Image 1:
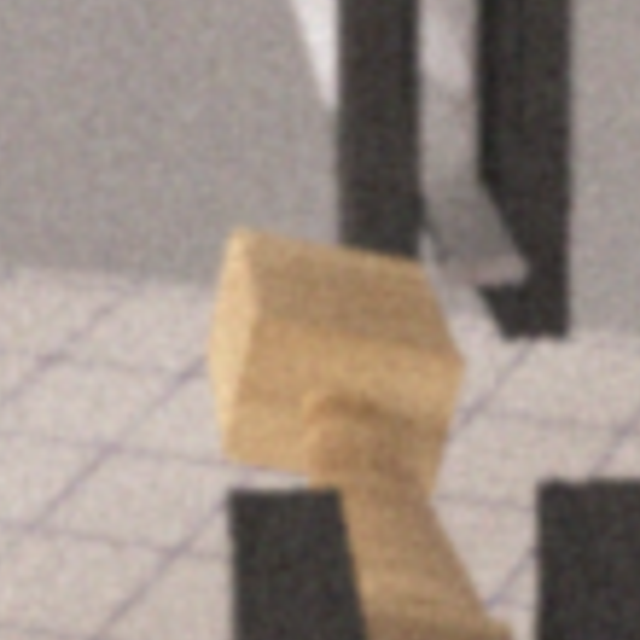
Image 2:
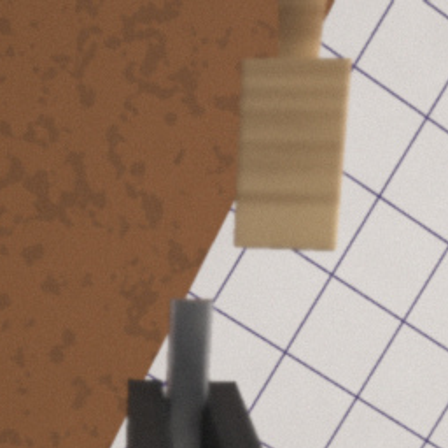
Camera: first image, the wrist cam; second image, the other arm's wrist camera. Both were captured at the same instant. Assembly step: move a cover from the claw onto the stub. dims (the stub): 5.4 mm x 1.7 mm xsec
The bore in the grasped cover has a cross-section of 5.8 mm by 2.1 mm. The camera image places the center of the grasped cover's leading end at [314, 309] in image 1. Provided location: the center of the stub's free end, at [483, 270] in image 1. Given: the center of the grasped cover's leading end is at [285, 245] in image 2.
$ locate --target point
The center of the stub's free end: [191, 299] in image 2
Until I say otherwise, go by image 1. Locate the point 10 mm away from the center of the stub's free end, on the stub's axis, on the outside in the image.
[502, 312]
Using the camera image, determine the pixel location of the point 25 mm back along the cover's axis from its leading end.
[350, 430]
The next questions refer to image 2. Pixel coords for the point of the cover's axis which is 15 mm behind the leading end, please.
[294, 115]
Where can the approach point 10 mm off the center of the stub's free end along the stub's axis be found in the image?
[196, 216]
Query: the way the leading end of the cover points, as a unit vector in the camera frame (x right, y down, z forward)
[-0.01, 0.95, 0.31]
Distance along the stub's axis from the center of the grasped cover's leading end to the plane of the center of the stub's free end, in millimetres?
7 mm
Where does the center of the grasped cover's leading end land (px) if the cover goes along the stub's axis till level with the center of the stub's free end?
[281, 301]
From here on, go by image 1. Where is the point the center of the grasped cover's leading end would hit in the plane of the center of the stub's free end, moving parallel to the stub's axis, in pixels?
[308, 281]
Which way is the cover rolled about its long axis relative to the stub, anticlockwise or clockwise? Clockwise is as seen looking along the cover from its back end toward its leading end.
Clockwise
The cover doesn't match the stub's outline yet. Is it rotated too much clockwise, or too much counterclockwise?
It's rotated too much clockwise.
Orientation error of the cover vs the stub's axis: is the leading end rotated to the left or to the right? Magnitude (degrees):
1° left
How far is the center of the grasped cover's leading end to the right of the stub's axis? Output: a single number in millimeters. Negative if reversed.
-11
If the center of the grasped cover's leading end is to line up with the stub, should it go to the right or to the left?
Right
